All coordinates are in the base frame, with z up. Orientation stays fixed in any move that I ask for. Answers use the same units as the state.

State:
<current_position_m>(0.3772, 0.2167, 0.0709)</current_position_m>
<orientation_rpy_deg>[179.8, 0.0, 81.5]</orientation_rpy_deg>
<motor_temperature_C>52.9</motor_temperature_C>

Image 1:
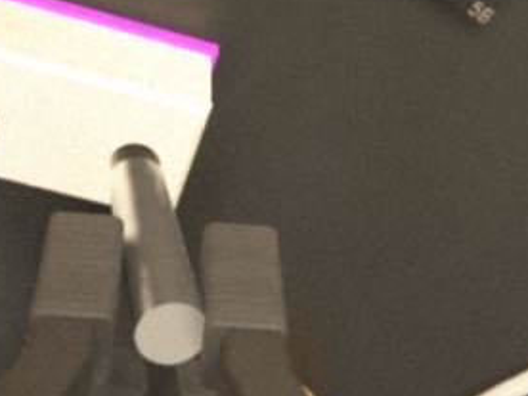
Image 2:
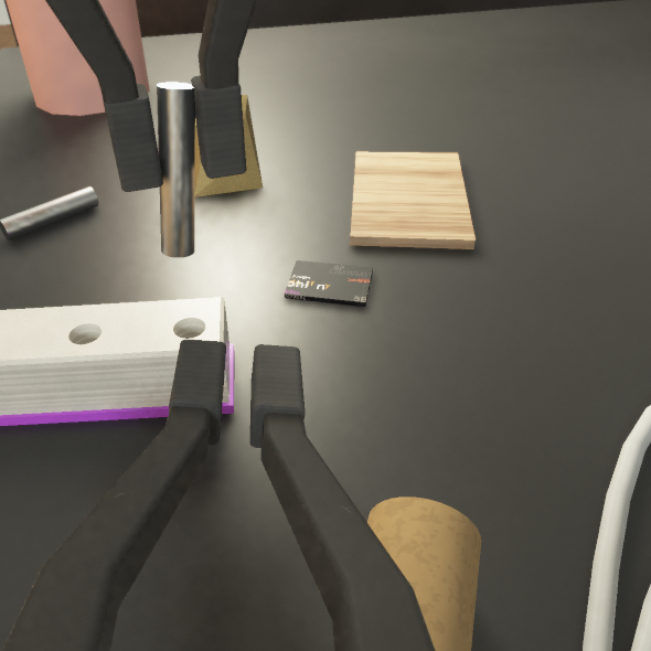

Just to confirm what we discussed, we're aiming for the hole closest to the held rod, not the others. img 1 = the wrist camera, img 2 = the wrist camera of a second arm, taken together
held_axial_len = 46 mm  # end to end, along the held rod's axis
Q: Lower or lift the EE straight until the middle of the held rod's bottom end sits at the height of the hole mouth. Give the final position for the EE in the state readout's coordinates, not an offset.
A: (0.3772, 0.2167, 0.0491)

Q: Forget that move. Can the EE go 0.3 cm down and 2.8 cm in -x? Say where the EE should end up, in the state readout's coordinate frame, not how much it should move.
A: (0.3492, 0.2167, 0.0679)
